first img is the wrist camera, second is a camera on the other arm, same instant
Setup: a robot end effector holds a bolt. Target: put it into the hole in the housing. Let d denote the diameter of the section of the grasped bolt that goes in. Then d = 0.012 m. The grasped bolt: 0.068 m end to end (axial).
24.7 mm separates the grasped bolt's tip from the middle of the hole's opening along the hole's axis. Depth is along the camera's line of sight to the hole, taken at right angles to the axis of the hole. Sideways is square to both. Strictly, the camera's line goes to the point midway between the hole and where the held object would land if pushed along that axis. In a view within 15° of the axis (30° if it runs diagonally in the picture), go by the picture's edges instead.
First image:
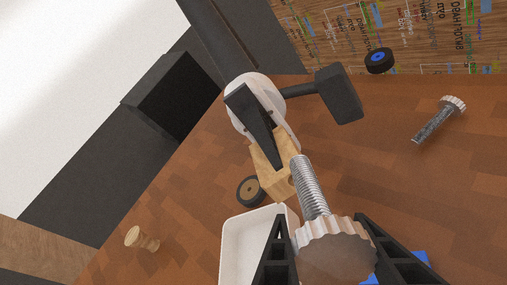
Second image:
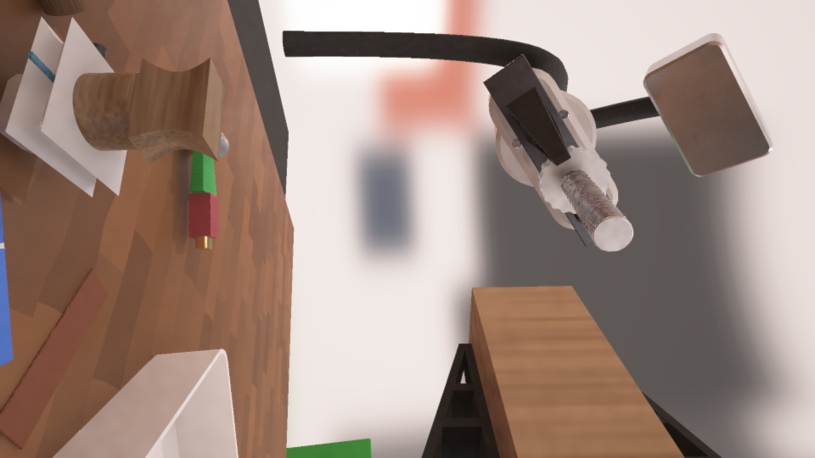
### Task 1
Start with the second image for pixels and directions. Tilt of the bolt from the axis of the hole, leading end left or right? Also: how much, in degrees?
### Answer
6° left
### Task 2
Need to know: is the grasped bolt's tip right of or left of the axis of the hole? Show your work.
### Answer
Leading end at (613, 234), hole at (521, 317)
Gap along the axis ≈ 24.7 mm
Pushed straight in, it lands at (657, 278)
Its miss has a component of 134.7 px right
Scale that way ≈ 4.06 px/mm
Offset = 134.7 / 4.06 = 33.2 mm
Answer: right
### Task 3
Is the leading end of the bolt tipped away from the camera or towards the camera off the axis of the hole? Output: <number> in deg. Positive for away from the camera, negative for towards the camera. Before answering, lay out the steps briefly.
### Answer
Leading end at (613, 234)
50 mm back along its center line: (579, 188)
If it were straight, that would be at (557, 180)
The difference has a component of 17.0 px away from the camera
At about 2.17 px/mm, that's 17.0 / 2.17 = 7.8 mm
Its tail end leans asin(7.8 / 50) = 9° that way, so its leading end points towards the camera
Answer: -9
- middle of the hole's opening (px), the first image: (296, 179)
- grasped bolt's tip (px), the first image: (299, 162)
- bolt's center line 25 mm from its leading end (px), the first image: (308, 189)
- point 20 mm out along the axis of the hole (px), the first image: (306, 198)
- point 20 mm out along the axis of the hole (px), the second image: (504, 276)
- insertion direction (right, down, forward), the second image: [0.01, 0.42, -0.91]
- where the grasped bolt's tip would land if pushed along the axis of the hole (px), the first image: (286, 140)
